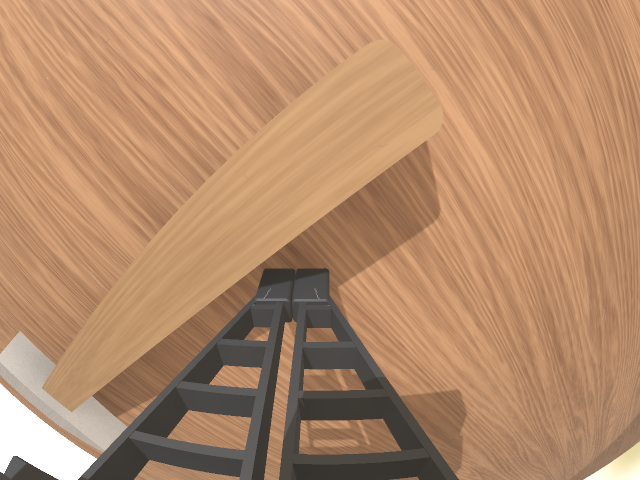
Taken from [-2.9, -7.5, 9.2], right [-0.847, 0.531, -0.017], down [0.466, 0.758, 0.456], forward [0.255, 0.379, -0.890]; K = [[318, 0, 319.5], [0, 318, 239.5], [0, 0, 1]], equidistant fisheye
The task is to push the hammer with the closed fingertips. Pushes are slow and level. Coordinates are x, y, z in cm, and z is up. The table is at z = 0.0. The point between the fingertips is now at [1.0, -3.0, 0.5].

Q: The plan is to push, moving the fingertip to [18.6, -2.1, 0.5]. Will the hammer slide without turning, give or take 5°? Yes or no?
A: Yes

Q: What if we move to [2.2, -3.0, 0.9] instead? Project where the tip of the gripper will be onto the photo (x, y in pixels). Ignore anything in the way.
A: [267, 300]

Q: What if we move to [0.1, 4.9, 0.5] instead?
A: [411, 388]

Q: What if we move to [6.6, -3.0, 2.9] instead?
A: [165, 380]

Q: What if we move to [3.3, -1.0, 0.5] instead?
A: [277, 339]

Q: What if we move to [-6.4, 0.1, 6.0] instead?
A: [617, 354]
